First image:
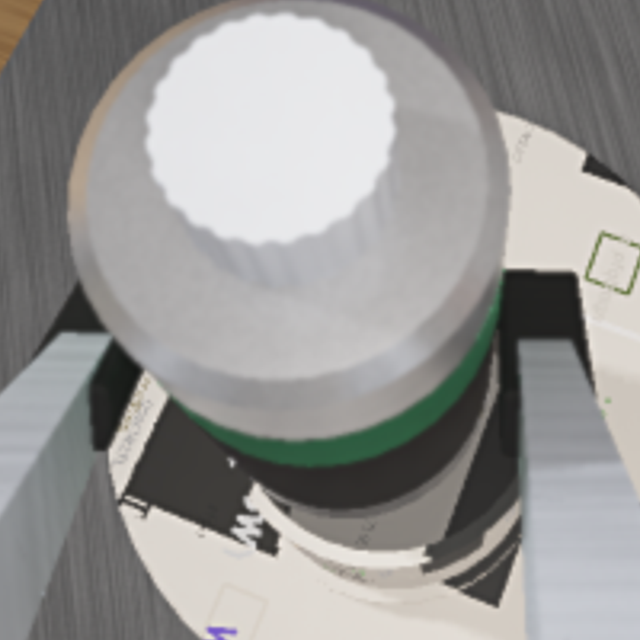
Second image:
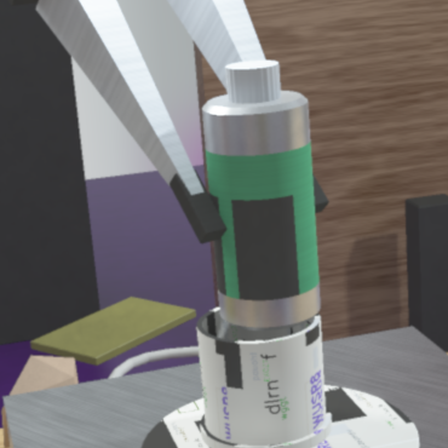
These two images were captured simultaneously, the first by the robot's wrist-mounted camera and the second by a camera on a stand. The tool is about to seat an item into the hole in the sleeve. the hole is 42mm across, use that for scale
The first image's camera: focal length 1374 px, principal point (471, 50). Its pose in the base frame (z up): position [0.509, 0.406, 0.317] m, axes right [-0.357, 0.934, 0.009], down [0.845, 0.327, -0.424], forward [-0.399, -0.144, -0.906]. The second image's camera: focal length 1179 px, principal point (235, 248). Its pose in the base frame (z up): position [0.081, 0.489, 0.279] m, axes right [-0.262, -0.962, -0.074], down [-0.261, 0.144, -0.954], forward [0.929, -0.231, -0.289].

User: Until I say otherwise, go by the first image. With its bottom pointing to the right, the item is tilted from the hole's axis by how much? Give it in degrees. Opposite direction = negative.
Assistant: -0.2

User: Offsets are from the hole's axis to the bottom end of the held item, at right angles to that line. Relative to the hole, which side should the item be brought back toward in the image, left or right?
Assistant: Right

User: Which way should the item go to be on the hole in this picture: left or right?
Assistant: right

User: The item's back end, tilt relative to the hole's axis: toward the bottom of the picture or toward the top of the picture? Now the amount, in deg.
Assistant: Down, 0.2°

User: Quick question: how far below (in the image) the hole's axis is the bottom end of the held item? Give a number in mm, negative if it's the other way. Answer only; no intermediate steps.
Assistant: -1.5

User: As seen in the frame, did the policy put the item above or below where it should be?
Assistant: Above
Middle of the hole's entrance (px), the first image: (386, 390)
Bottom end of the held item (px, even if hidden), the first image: (352, 377)
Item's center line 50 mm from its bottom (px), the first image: (320, 278)
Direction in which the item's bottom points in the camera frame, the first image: [-0.01, 0.42, 0.91]
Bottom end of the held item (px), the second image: (270, 314)
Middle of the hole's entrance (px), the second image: (258, 320)
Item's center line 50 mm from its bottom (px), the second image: (260, 183)
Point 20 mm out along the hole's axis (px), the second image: (254, 269)
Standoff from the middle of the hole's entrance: 1.4 mm
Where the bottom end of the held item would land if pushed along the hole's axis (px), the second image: (270, 317)
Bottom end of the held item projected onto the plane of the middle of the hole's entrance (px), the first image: (353, 379)
